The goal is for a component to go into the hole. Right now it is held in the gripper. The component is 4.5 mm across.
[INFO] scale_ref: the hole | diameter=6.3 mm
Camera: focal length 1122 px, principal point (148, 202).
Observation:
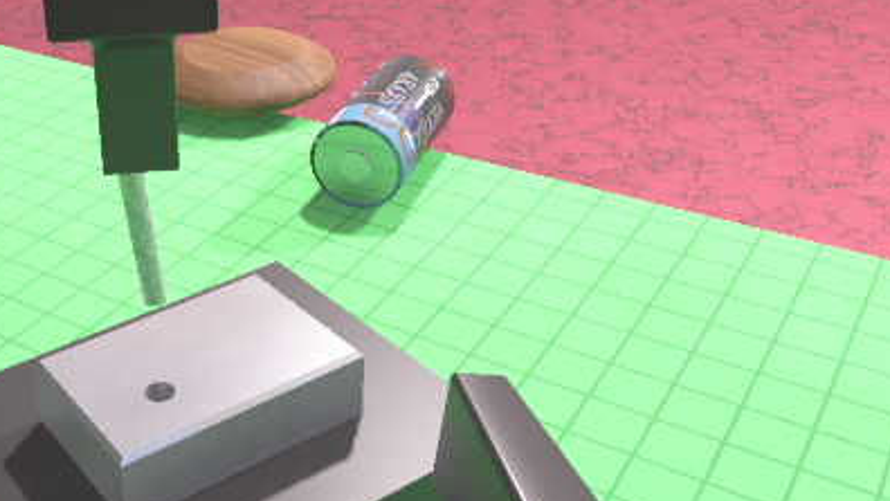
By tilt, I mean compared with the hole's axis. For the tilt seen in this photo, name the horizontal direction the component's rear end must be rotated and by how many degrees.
Right, 5°

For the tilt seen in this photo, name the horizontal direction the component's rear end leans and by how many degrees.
Left, 5°

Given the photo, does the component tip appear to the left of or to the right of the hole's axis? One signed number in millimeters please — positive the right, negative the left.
0.7
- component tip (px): (155, 299)
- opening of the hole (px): (159, 391)
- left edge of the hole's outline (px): (144, 393)
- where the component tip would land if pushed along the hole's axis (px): (163, 392)
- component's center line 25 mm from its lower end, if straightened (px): (145, 182)
